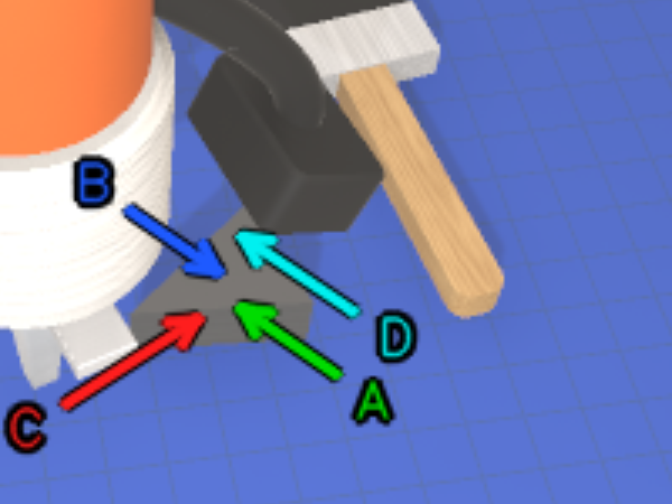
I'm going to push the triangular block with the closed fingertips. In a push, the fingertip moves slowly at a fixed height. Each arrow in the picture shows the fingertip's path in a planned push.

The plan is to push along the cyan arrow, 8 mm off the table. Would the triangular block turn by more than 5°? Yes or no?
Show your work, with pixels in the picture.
The push goes from (354, 312) to (242, 236).
In the picture, it goes mostly left.
The center of mass is at (228, 291). Projected to the push's height, it's at (227, 295).
The push's line passes above the center of mass.
Pushing left, above the center of mass, turns it counterclockwise.
Answer: Yes
